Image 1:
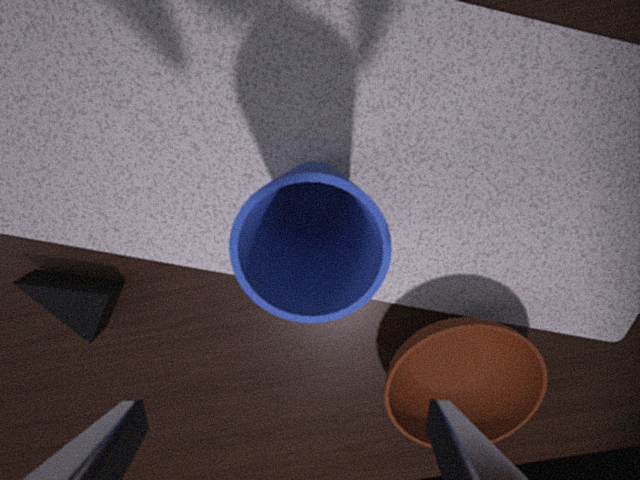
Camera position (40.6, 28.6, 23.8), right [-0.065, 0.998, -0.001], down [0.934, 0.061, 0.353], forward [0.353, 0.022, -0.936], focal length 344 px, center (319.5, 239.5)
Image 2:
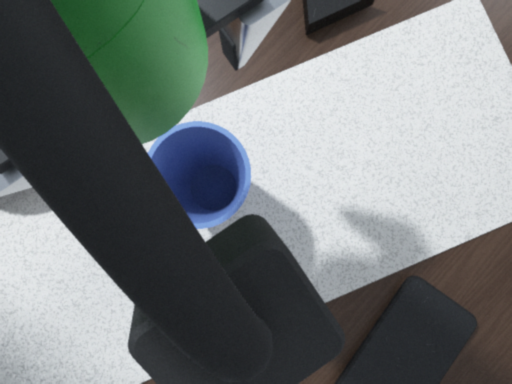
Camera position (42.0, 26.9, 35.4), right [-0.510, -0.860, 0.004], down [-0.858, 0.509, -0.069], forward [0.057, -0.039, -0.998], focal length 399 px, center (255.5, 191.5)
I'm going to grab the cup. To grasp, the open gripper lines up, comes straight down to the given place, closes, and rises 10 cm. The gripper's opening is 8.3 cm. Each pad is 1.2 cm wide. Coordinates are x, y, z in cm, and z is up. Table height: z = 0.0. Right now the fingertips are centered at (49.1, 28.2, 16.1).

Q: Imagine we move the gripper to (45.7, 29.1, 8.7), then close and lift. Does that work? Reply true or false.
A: true

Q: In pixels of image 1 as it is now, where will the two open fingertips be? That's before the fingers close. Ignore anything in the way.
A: (233, 228) and (412, 228)

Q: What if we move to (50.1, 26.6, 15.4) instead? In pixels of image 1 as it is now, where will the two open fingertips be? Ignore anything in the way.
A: (111, 416) and (366, 416)

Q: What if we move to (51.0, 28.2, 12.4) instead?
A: (194, 374) and (393, 374)

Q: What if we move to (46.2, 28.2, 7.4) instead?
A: (221, 228) and (386, 228)

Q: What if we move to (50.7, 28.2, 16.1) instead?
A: (152, 452) and (418, 452)

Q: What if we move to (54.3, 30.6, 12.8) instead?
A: (251, 443) and (439, 442)

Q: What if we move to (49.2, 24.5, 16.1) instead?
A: (20, 411) and (301, 411)

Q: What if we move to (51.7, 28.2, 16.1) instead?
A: (156, 475) and (412, 475)
